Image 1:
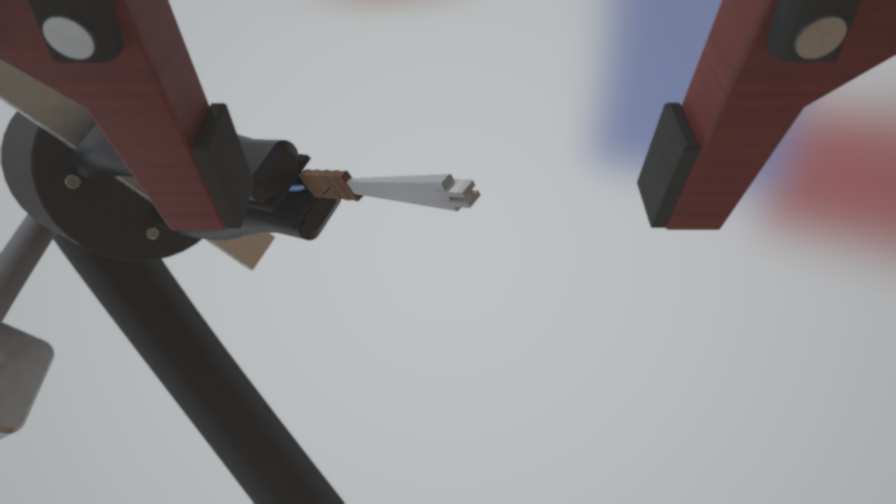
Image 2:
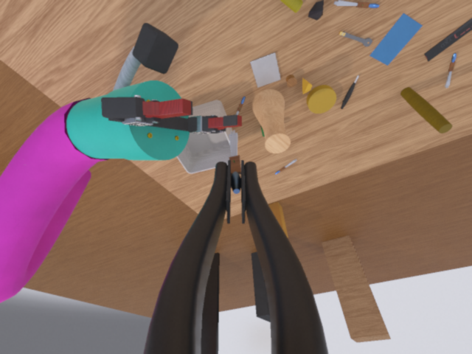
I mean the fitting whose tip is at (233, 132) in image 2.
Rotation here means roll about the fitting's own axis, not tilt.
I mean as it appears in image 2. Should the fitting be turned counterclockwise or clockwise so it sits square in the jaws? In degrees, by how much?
Clockwise, 13 deg
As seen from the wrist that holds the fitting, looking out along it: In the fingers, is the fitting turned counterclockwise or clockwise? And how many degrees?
Counterclockwise, 13 deg
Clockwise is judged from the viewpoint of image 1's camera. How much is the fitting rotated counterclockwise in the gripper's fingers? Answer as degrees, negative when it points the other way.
-13
